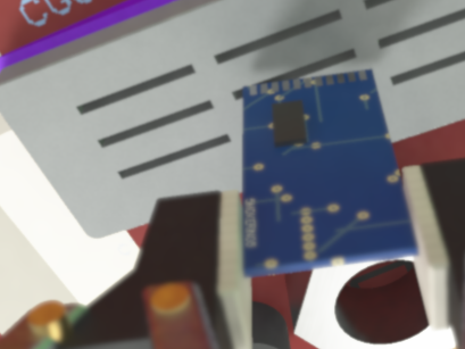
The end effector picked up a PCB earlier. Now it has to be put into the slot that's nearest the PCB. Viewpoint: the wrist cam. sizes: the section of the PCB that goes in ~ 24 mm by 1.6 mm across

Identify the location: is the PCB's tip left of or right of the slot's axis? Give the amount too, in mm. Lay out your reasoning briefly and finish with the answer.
Tip at (307, 80), slot at (293, 74)
Gap along the axis ≈ 2.0 mm
Pushed straight in, it lands at (307, 75)
Its miss has a component of 13.8 px right
Scale that way ≈ 5.38 px/mm
Offset = 13.8 / 5.38 = 2.6 mm
So: 2.6 mm right
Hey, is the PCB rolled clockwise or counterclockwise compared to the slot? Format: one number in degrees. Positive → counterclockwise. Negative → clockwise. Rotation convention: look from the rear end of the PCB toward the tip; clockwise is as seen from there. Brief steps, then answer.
Across its tip, its midline runs from (243, 89) to (372, 72)
Matched to the slot, that would run from (247, 103) to (369, 57)
So it's rolled about 14° clockwise
So: -14
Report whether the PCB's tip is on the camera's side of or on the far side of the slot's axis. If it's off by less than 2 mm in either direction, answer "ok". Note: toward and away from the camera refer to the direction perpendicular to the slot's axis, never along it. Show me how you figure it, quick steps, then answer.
Tip at (307, 80), slot at (293, 74)
Gap along the axis ≈ 2.0 mm
Pushed straight in, it lands at (307, 75)
Its miss has a component of 1.2 px away from the camera
Scale that way ≈ 4.86 px/mm
Offset = 1.2 / 4.86 = 0.2 mm
So: ok
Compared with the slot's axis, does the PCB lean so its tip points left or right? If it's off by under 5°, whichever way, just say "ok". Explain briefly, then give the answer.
Tip at (307, 80)
50 mm back along its center line: (329, 251)
If it were straight, that would be at (315, 255)
The difference has a component of 13.6 px right
At about 7.26 px/mm, that's 13.6 / 7.26 = 1.9 mm
Its rear end leans asin(1.9 / 50) = 2° that way, so its tip points left
So: ok
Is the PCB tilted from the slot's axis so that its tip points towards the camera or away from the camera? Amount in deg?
1° away
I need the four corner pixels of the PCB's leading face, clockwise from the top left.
(242, 85), (371, 68), (372, 76), (243, 93)
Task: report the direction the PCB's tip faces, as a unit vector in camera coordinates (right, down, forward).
[-0.05, -0.63, 0.78]
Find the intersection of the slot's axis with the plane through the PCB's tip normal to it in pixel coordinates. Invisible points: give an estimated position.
(293, 80)
